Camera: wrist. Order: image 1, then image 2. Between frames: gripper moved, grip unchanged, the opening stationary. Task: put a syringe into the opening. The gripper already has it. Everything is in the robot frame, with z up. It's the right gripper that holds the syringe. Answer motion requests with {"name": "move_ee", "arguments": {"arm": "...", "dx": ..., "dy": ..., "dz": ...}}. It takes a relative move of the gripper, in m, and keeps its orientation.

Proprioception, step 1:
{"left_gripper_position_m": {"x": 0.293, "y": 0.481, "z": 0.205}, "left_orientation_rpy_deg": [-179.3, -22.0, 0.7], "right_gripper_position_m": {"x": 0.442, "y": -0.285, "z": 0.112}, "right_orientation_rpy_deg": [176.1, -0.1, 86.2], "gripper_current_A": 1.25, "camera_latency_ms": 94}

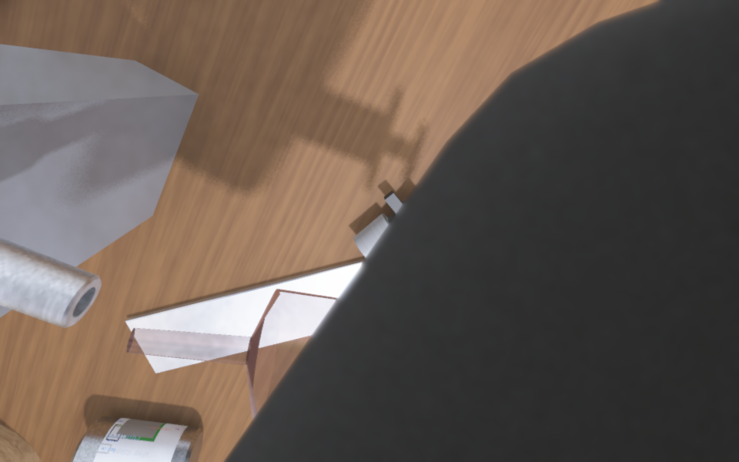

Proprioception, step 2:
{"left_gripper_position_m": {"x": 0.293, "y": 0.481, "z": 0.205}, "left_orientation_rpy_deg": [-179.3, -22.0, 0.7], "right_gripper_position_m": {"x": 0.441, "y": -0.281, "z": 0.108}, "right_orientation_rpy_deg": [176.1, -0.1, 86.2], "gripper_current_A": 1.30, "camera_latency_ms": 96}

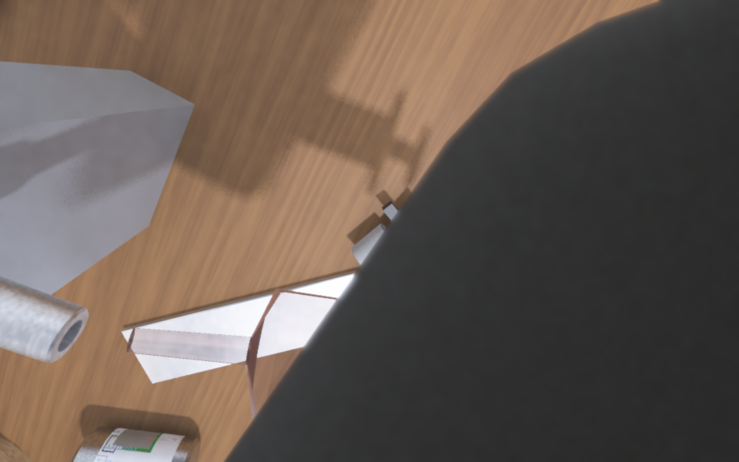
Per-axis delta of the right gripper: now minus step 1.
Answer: {"x": -0.001, "y": 0.004, "z": -0.004}

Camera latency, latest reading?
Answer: 96 ms
